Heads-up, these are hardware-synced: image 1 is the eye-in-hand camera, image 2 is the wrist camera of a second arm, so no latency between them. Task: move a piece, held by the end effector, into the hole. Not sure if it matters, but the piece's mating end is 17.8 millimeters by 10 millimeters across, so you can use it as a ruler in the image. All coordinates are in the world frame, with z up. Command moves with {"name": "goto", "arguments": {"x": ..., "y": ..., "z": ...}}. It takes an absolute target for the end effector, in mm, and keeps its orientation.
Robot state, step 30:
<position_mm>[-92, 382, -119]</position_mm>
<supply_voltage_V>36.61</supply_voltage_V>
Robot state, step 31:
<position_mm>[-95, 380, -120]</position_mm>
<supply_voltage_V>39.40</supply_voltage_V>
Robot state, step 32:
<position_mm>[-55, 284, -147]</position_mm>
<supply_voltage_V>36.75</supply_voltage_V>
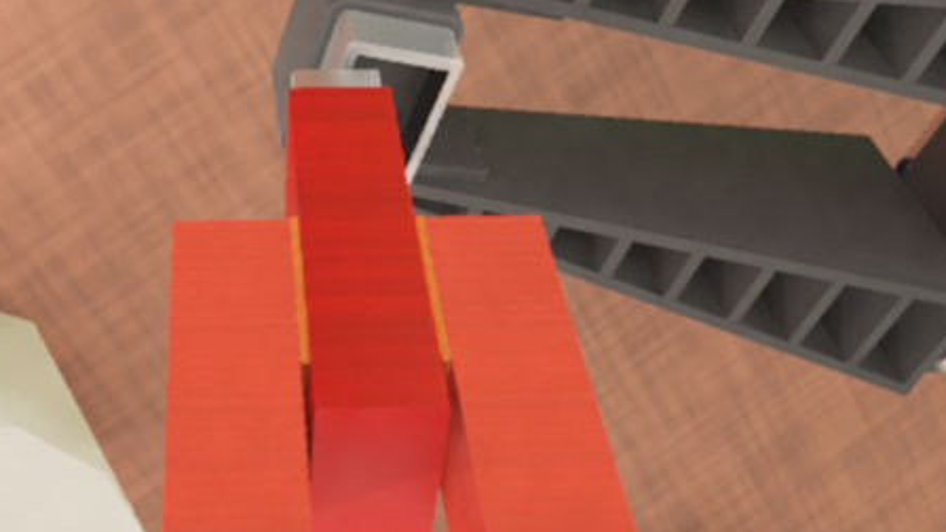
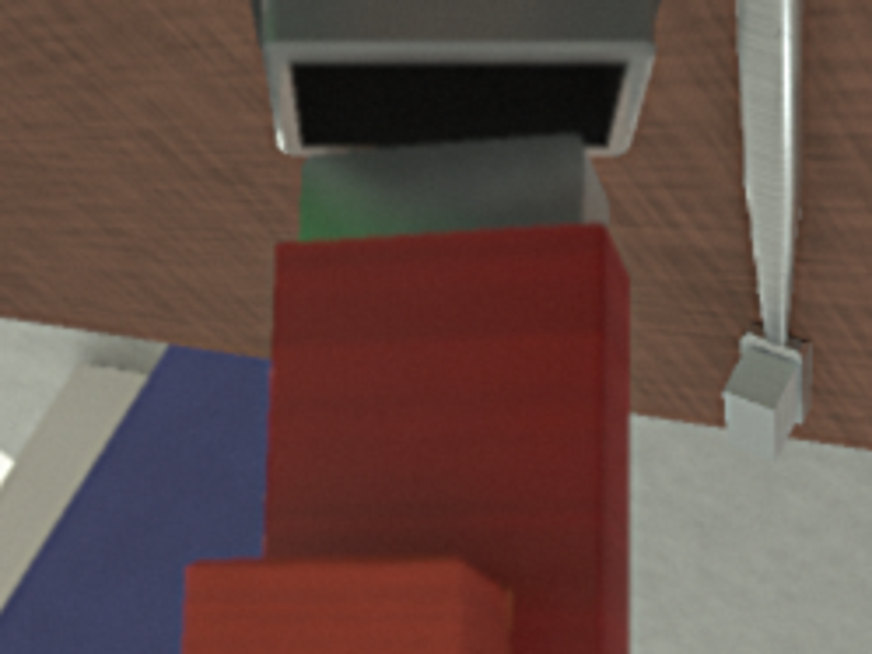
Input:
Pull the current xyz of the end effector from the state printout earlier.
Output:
[-55, 284, -147]

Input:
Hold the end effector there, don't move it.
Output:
{"name": "goto", "arguments": {"x": -55, "y": 284, "z": -147}}

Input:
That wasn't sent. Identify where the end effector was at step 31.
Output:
[-95, 380, -120]
